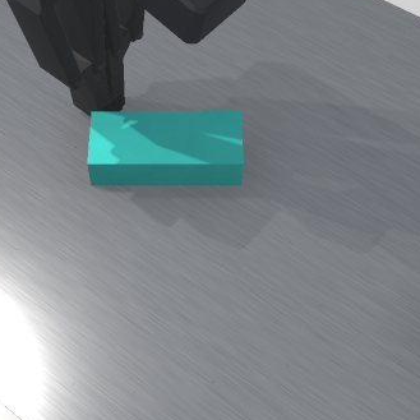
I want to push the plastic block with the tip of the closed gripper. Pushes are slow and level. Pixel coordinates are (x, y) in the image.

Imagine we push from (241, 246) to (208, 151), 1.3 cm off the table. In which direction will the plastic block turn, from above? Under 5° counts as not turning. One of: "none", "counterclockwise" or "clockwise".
counterclockwise
